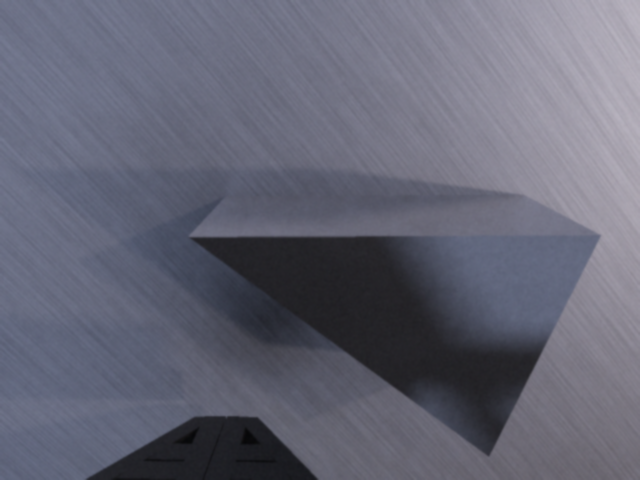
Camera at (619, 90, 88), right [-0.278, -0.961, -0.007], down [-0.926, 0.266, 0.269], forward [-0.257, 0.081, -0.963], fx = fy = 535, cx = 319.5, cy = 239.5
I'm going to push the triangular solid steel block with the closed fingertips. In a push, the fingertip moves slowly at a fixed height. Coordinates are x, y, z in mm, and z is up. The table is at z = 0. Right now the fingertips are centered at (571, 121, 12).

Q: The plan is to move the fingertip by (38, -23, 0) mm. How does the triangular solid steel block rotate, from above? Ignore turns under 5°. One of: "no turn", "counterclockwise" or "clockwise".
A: clockwise
